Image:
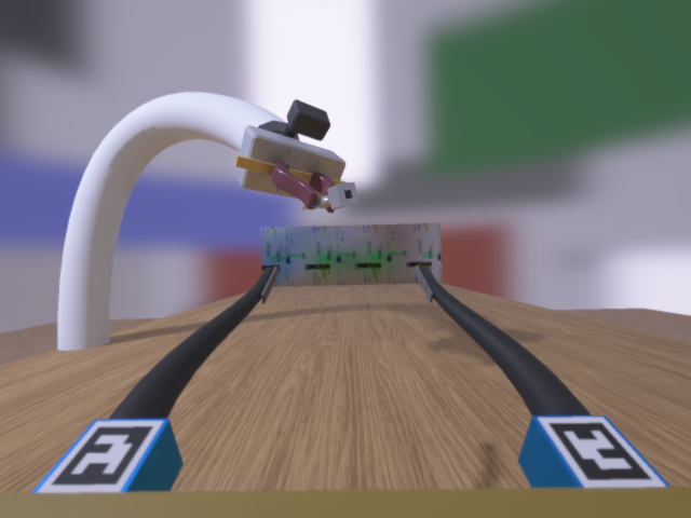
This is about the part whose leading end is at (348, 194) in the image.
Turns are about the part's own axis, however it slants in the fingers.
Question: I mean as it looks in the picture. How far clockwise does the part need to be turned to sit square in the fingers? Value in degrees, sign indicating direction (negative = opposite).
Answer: 19
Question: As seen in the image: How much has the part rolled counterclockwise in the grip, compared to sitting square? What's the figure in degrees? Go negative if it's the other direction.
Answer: 19
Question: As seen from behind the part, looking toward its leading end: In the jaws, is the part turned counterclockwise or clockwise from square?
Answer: Clockwise
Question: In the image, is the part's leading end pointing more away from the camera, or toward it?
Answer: Toward
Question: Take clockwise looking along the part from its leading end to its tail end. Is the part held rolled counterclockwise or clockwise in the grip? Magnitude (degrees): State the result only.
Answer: Counterclockwise, 19°
